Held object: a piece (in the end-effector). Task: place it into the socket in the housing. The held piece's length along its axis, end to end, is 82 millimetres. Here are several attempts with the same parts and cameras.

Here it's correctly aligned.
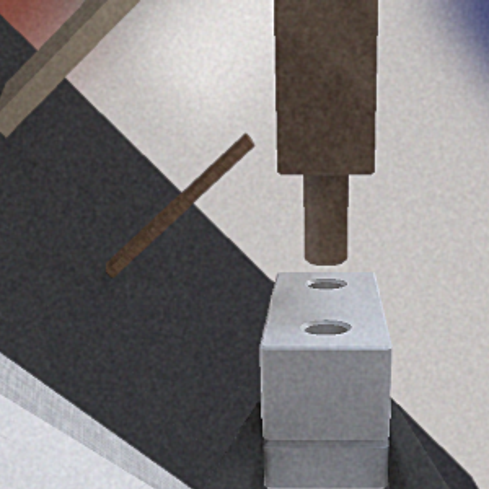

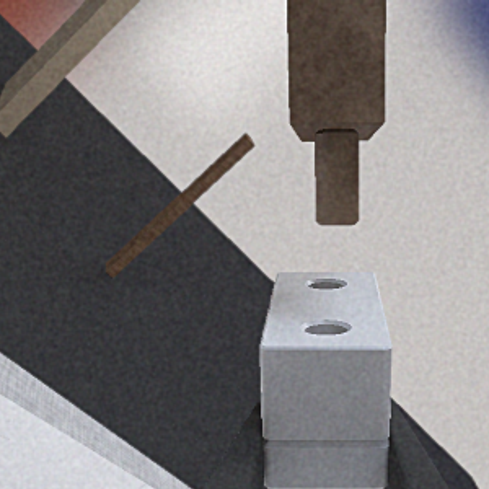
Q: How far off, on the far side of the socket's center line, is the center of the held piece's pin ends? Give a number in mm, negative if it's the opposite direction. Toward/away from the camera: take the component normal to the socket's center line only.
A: 2.2

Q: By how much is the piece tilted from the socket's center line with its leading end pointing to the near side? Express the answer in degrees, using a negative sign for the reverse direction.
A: 8

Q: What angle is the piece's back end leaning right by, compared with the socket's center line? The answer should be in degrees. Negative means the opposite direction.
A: -1

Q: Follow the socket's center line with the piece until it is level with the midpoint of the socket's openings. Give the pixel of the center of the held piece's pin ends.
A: (336, 300)

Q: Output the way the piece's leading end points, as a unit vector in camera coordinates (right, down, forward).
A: [0.01, 0.97, 0.25]

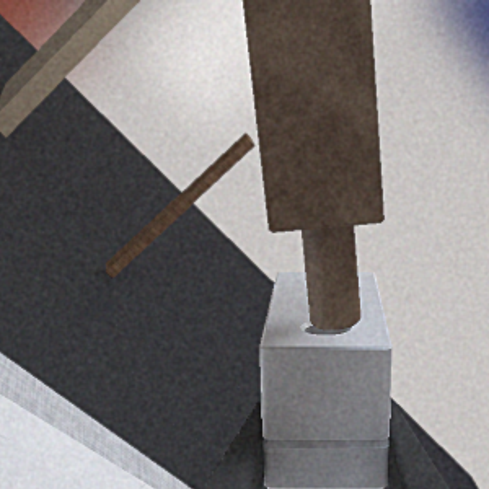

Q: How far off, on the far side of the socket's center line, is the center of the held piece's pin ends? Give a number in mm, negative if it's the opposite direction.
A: -20.4

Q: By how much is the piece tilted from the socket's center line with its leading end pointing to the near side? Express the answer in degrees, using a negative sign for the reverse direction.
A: 0

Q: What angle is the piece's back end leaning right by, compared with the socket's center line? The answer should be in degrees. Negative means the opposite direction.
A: -5

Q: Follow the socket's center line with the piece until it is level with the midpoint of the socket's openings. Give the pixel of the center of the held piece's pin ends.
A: (334, 341)

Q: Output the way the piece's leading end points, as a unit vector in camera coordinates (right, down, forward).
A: [0.09, 0.93, 0.36]

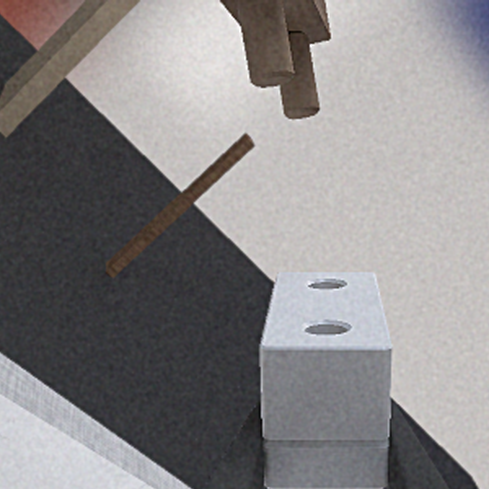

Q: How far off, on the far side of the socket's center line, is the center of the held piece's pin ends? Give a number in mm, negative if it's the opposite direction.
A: 5.5

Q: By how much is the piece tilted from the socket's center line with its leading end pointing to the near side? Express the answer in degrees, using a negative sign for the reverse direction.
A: 15

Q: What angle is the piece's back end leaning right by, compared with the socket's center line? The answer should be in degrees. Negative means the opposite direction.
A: -9

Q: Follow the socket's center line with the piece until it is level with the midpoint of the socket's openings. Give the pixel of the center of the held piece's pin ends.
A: (292, 295)

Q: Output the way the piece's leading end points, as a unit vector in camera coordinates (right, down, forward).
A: [0.17, 0.98, 0.13]

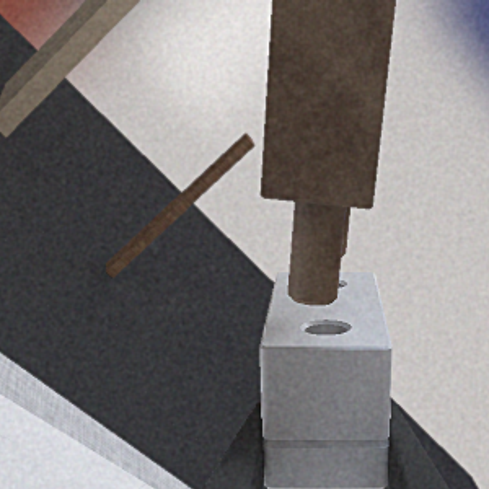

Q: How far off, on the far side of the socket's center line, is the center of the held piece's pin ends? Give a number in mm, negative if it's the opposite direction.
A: -17.1

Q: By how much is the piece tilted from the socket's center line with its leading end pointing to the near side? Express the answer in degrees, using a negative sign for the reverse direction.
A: 0

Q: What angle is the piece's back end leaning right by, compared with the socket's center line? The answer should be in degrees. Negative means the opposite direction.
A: 5

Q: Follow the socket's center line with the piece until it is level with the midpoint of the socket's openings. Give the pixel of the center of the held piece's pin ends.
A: (319, 334)

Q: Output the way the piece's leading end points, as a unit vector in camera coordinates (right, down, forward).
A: [-0.09, 0.92, 0.38]

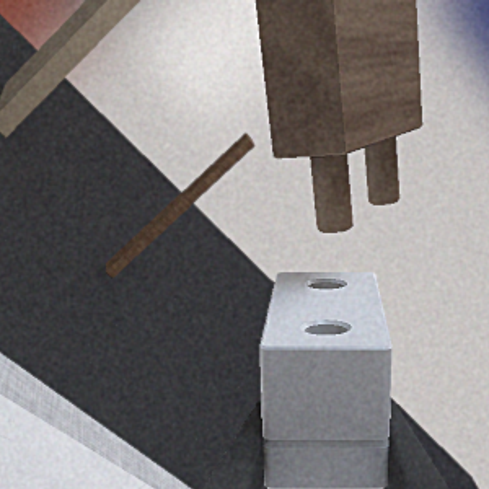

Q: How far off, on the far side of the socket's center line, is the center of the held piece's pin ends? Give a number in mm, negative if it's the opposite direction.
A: 24.0

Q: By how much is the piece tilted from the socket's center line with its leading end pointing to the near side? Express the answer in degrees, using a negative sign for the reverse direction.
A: 0

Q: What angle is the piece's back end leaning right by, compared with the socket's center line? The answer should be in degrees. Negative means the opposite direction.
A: -5

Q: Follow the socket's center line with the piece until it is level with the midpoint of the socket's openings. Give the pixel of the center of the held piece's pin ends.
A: (360, 270)

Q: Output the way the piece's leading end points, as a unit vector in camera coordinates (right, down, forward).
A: [0.09, 0.93, 0.37]
